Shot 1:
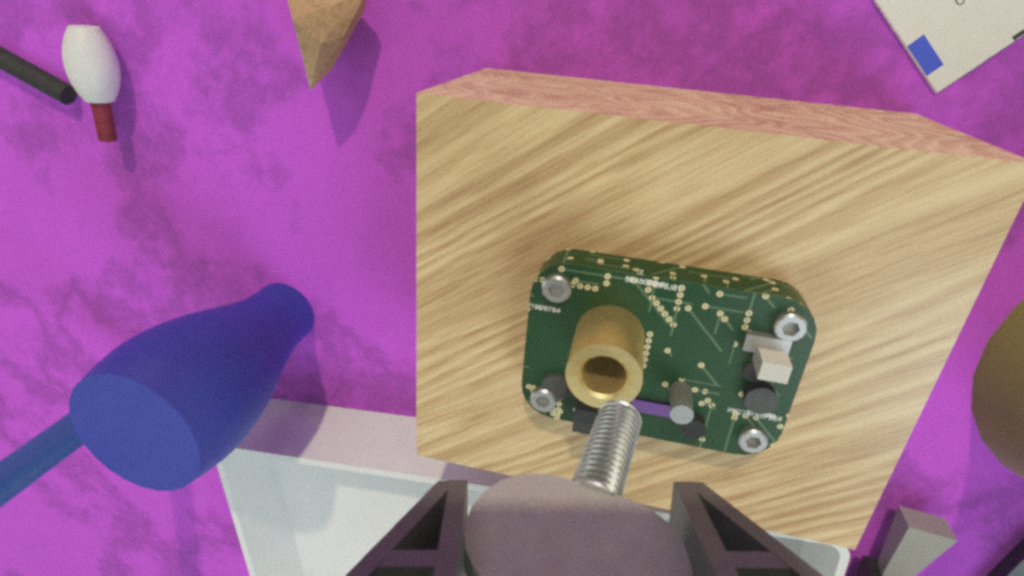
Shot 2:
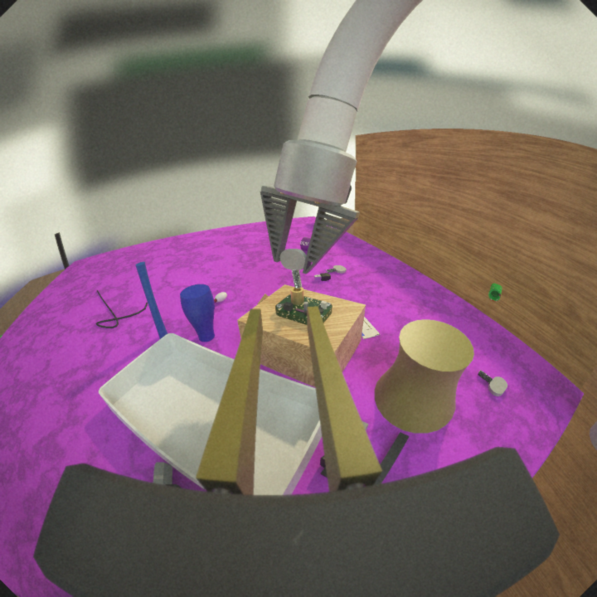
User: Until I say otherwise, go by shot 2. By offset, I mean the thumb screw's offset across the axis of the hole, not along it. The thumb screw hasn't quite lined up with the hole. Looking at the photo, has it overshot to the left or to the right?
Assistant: It has overshot to the right.

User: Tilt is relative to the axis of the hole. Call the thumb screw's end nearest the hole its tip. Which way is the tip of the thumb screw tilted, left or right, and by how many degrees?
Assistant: Right, 8 degrees

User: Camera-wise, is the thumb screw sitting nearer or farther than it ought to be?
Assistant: nearer

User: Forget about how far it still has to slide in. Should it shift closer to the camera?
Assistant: No

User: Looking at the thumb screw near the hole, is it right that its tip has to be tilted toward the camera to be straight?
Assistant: No
